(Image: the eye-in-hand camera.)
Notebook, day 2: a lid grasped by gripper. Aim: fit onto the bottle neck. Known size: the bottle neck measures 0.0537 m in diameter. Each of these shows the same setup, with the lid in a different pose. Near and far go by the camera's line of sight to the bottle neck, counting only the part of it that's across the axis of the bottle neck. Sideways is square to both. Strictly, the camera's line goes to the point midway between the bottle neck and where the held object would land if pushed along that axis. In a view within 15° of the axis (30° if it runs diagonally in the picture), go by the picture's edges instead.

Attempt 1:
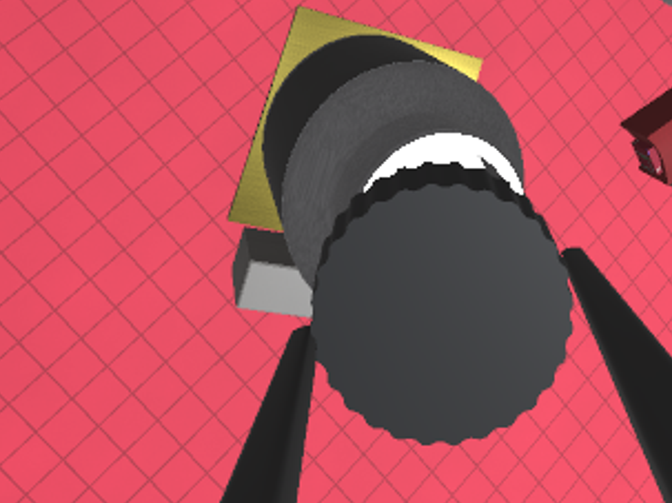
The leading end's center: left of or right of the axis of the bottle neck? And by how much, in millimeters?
8 mm left
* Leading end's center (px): (439, 283)
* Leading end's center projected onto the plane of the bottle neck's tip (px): (413, 245)

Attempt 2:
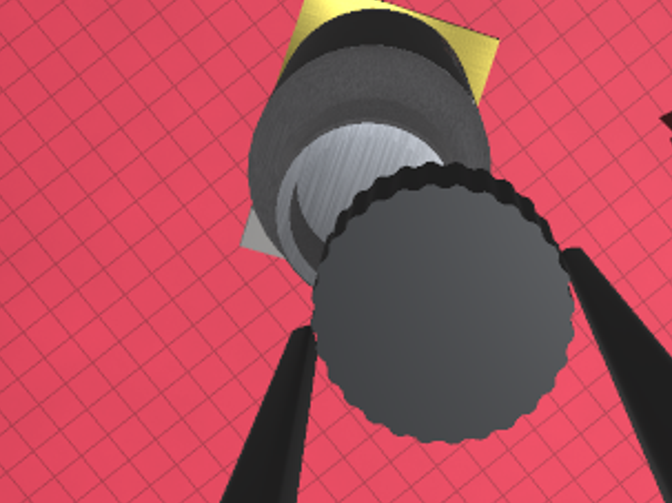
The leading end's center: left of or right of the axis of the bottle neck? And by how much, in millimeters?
19 mm right
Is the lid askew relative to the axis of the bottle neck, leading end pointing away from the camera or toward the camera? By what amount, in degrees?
0°
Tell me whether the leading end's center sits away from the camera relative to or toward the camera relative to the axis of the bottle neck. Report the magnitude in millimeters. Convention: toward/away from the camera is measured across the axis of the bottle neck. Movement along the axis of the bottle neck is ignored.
3 mm away
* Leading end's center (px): (441, 282)
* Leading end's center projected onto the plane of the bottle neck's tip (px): (433, 220)

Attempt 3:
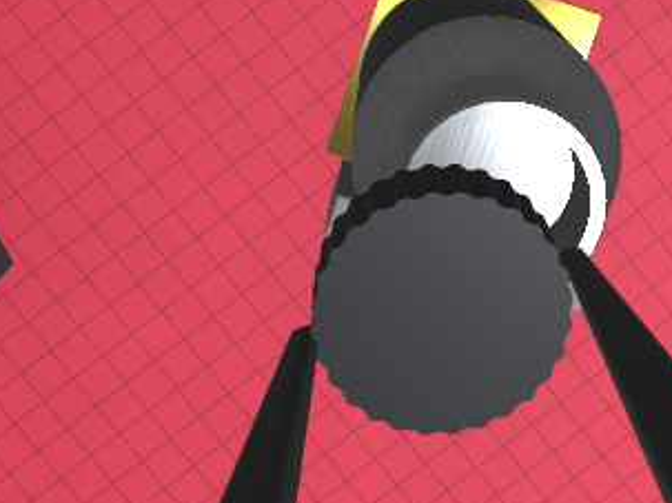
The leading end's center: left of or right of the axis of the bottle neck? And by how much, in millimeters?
20 mm left
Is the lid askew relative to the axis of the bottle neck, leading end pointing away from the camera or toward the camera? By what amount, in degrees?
5° toward
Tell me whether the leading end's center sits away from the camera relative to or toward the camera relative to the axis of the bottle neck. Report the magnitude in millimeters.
12 mm away
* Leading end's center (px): (438, 279)
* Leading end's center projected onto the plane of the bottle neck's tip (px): (437, 268)

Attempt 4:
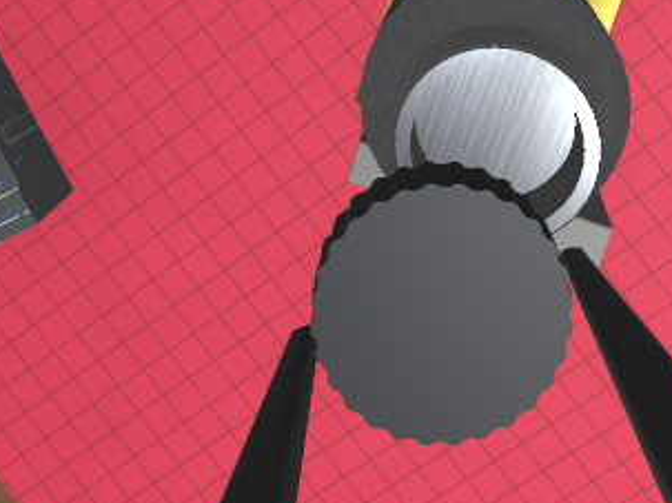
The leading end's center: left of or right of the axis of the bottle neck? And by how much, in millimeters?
14 mm left
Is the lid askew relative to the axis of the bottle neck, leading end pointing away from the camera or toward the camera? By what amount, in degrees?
3° away
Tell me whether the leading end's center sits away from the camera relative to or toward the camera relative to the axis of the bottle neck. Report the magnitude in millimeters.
29 mm away
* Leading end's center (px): (439, 283)
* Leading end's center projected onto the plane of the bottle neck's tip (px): (441, 257)

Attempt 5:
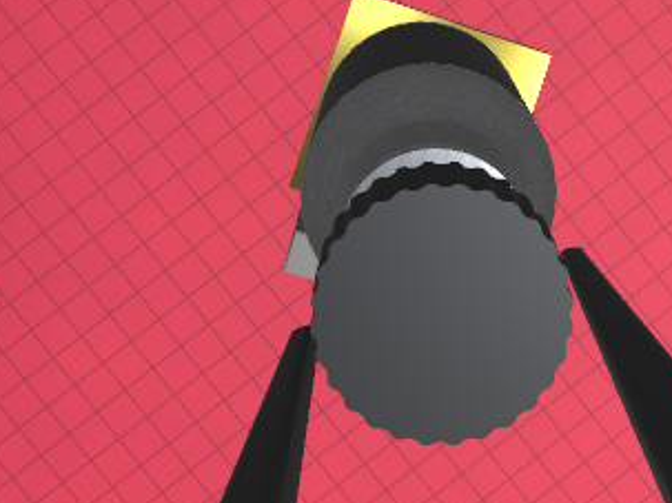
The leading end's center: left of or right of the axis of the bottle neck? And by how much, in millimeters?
0 mm
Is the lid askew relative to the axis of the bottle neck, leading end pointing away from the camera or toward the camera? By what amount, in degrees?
0°
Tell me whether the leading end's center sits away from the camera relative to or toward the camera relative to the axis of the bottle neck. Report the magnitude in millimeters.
0 mm
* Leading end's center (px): (439, 283)
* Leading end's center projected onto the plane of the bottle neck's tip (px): (434, 244)

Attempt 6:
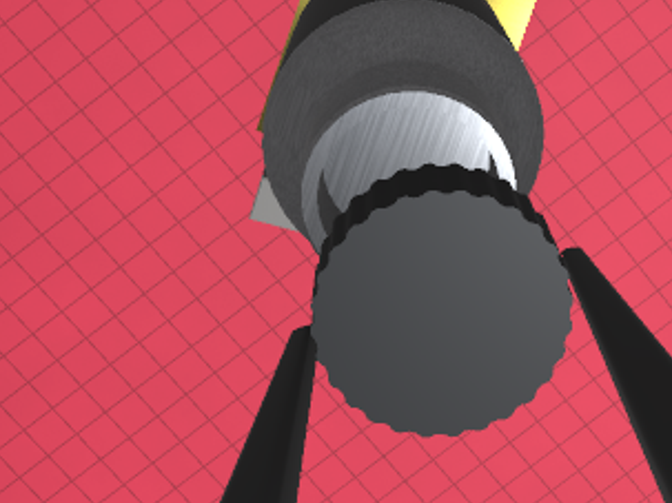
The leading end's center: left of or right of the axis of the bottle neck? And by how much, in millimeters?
5 mm right
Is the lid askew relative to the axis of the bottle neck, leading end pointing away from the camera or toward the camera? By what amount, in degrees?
0°
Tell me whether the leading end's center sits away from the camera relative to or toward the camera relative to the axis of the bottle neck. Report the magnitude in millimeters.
22 mm away
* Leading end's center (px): (438, 280)
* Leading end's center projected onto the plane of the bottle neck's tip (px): (438, 279)

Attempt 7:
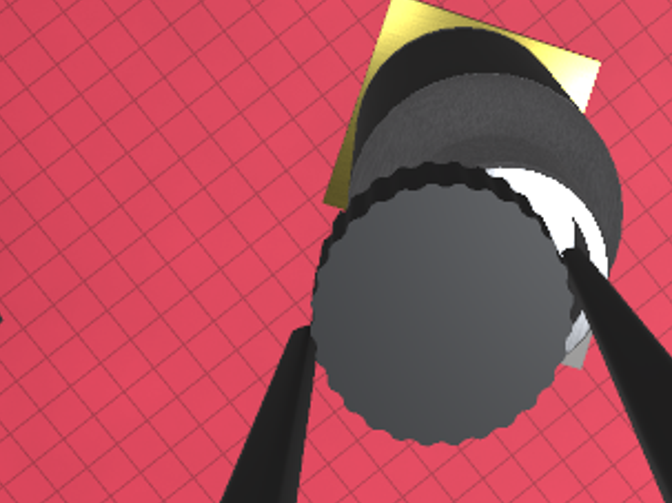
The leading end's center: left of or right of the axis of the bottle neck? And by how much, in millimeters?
16 mm left
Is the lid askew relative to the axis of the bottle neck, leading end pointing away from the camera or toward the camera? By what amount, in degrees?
0°
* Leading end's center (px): (438, 283)
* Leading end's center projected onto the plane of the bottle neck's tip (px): (438, 282)

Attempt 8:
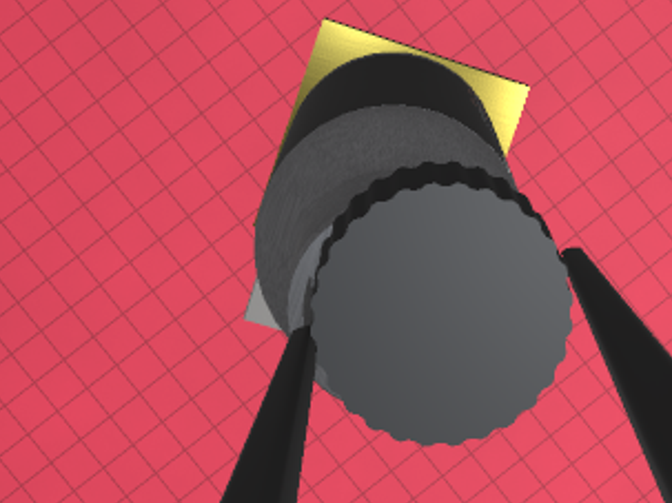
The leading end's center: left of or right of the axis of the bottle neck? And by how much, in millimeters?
12 mm right
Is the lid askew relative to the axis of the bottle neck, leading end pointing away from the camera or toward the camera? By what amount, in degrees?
0°
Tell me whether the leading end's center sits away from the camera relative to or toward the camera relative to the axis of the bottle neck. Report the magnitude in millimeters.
7 mm toward
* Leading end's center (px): (438, 283)
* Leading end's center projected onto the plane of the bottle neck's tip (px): (437, 275)
